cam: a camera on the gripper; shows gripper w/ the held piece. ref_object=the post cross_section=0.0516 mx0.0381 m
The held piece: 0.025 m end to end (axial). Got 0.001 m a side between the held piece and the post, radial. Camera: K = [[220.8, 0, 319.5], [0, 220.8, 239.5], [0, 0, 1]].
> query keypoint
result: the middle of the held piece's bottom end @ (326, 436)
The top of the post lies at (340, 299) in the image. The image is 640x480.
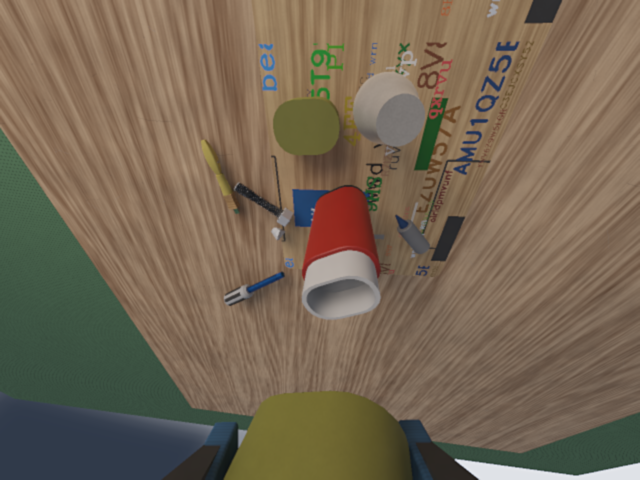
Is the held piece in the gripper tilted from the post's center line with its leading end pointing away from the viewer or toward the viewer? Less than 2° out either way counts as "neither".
Away

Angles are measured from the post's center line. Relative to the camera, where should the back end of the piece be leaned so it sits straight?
Away from the camera

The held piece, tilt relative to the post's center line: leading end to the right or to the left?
Right

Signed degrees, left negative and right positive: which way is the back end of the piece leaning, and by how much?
-8°

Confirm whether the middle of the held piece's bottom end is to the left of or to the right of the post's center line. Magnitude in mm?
4.5 mm left

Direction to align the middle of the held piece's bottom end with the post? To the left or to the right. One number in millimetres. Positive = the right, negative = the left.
4.5

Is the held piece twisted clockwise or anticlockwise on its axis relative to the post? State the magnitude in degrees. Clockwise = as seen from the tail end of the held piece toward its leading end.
4° clockwise

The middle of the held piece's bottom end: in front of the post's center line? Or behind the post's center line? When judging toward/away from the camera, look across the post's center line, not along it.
In front

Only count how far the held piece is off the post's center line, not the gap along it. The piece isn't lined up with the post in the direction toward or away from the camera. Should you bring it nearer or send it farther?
Farther

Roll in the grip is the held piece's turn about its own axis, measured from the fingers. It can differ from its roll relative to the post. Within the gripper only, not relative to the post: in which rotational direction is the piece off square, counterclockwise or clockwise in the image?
Counterclockwise

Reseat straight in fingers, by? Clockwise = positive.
+20°
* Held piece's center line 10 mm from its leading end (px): (320, 471)
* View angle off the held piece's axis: 60°
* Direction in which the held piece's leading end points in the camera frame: [0.23, -0.30, 0.93]
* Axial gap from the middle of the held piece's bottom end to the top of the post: 72.3 mm
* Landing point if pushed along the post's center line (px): (333, 285)
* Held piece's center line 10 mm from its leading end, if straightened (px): (325, 476)
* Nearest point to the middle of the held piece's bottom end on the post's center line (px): (338, 447)
